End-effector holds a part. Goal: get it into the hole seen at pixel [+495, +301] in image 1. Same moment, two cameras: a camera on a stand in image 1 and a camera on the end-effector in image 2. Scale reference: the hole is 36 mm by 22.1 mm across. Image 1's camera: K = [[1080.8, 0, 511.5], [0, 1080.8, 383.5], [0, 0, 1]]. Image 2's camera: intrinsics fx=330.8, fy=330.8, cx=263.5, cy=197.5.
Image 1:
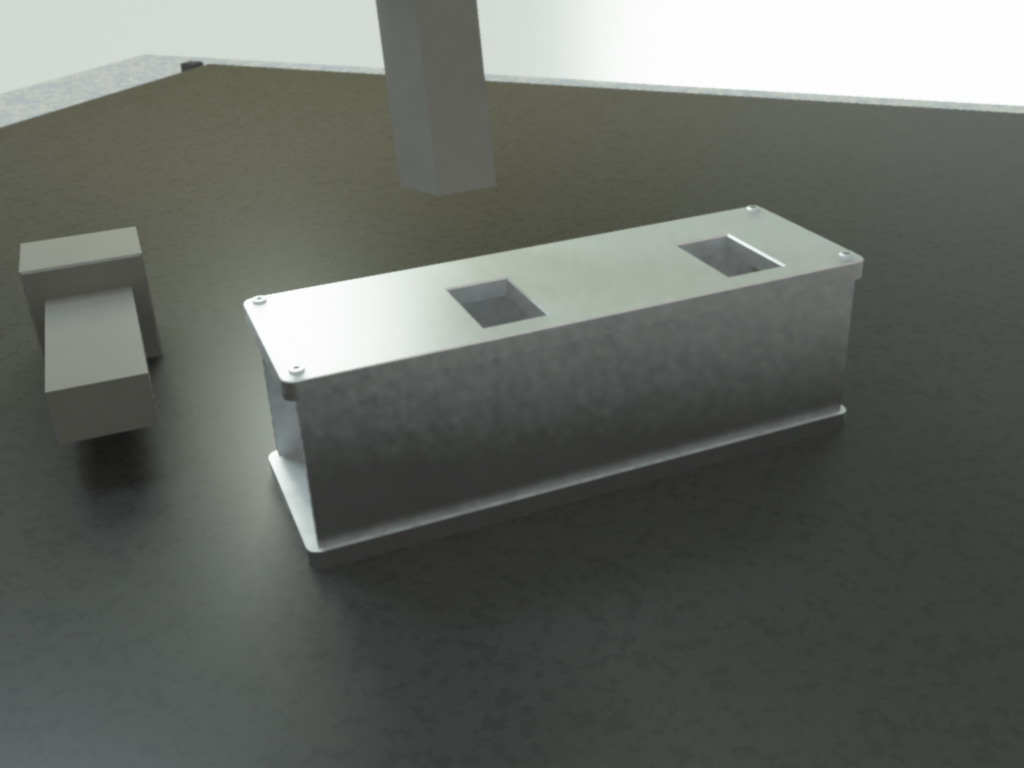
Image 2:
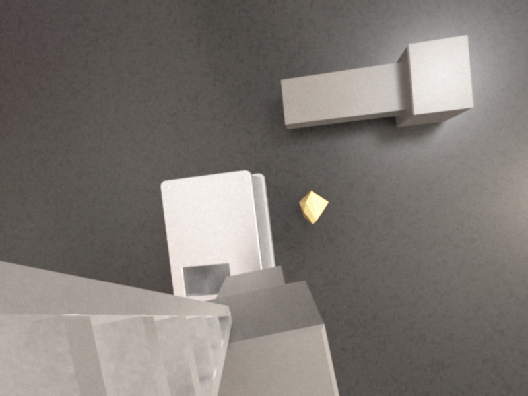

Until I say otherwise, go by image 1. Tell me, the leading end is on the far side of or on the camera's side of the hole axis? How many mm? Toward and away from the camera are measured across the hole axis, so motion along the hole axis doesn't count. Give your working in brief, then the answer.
Image 1: leading end at (446, 185), hole at (495, 301)
Image 2: leading end at (257, 287), hole at (206, 280)
Let g be the gap along the axis, d the offset away from image 1's camera, and s the offset to the right in image 1
s ≈ -14.3 mm
In image 1 it looks 41.6 mm out along the axis: 0.92 g + 0.39 d + 0.01 s = 41.6
In image 2 it looks 24.2 mm across the axis (down is positive): 0.8 d + 0.59 s = 24.2
Solving: g = 28.1 mm, d = 40.8 mm
Final answer: 40.8 mm to the far side

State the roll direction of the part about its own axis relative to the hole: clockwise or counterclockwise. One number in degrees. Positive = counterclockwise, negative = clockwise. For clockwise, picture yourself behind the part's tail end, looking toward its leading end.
5

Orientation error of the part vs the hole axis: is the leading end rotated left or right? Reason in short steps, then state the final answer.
Leading end at (446, 185)
50 mm back along its center line: (429, 38)
If it were straight, that would be at (436, 39)
The difference has a component of 7.4 px left
At about 2.98 px/mm, that's 7.4 / 2.98 = 2.5 mm
Its tail end leans asin(2.5 / 50) = 3° that way, so its leading end points right
Final answer: Right

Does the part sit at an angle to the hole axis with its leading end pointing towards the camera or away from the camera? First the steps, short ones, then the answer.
Leading end at (446, 185)
50 mm back along its center line: (429, 38)
If it were straight, that would be at (436, 39)
The difference has a component of 3.7 px away from the camera
At about 0.53 px/mm, that's 3.7 / 0.53 = 7.0 mm
Its tail end leans asin(7.0 / 50) = 8° that way, so its leading end points towards the camera
Final answer: Towards

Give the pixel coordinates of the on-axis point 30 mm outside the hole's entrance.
(491, 214)

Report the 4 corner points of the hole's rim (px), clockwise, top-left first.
(446, 288), (505, 277), (547, 314), (484, 327)

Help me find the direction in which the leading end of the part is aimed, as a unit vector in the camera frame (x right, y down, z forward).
[0.10, 0.94, 0.33]

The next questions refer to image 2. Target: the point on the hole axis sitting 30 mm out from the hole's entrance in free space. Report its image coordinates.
(191, 293)

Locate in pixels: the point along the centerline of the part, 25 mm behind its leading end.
(255, 300)

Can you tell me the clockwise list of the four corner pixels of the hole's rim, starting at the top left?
(182, 267), (228, 263), (232, 293), (185, 296)

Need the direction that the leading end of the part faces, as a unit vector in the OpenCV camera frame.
[0.01, -0.02, 1.00]

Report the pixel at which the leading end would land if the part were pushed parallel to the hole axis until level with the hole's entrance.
(264, 276)

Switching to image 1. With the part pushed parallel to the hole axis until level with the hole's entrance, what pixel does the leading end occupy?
(451, 259)
